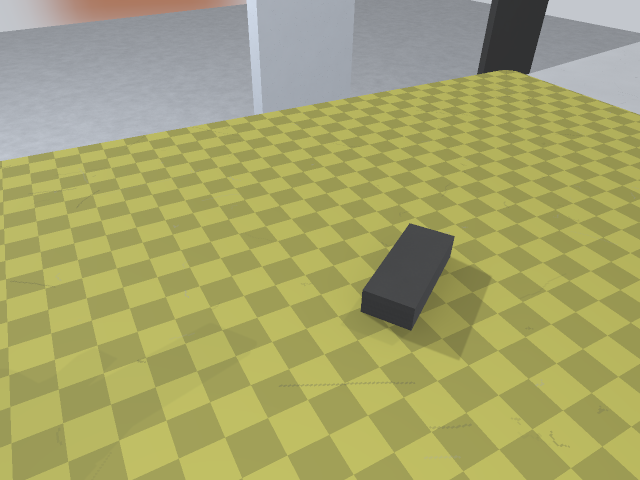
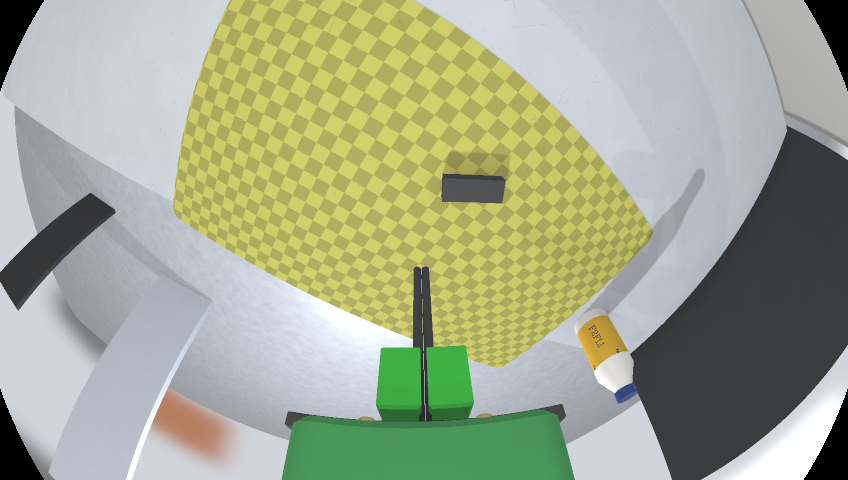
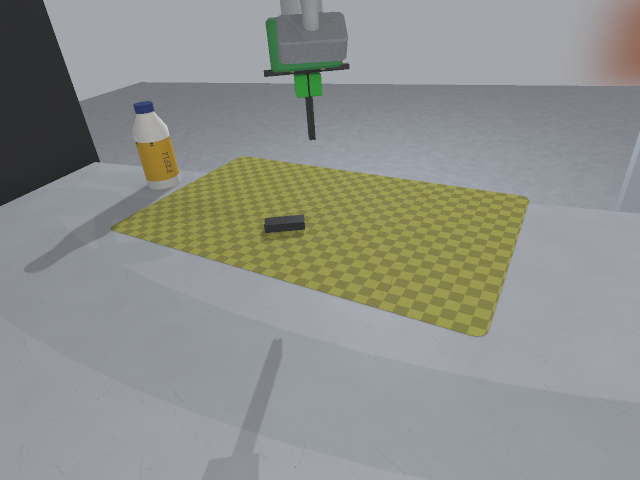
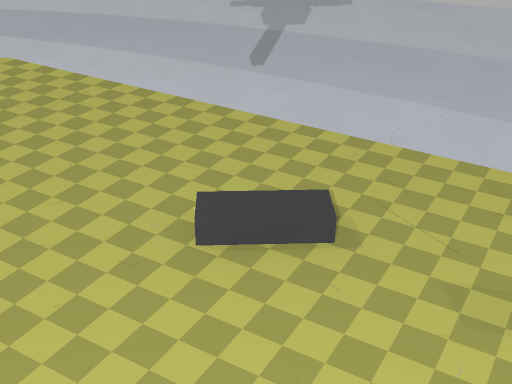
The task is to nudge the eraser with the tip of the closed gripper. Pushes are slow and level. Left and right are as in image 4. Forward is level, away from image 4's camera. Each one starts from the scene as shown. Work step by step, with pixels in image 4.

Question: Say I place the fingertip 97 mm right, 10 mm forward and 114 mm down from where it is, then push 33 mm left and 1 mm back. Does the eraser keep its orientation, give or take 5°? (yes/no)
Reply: Center of mass: (264, 216)
Path: (389, 212) to (308, 214)
Looking along the push, its line passes 1 mm left of the center of mass.
That leaves almost no lever to turn it.
Answer: yes

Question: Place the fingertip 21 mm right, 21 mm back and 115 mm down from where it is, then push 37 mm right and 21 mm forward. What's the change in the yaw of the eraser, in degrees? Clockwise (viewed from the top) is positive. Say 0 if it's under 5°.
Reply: Center of mass: (264, 216)
Path: (193, 261) to (292, 229)
Looking along the push, its line passes 13 mm right of the center of mass.
Pushing on the right turns it counterclockwise.
Answer: -9

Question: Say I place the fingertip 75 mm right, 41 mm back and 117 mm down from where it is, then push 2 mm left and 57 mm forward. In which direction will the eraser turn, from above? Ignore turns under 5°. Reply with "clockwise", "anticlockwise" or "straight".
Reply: Center of mass: (264, 216)
Path: (350, 299) to (326, 211)
Looking along the push, its line passes 26 mm right of the center of mass.
Pushing on the right turns it counterclockwise.
Answer: anticlockwise

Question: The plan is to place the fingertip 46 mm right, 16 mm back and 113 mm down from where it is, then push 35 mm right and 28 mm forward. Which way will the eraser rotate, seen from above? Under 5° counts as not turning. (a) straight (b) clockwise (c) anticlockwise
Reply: Center of mass: (264, 216)
Path: (262, 247) to (347, 208)
Looking along the push, its line passes 18 mm right of the center of mass.
Pushing on the right turns it counterclockwise.
Answer: c

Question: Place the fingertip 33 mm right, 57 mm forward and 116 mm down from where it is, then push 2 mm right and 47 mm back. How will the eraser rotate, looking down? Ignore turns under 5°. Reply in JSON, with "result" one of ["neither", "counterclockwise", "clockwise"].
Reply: Center of mass: (264, 216)
Path: (234, 164) to (235, 217)
Looking along the push, its line passes 11 mm right of the center of mass.
Pushing on the right turns it counterclockwise.
Answer: {"result": "counterclockwise"}
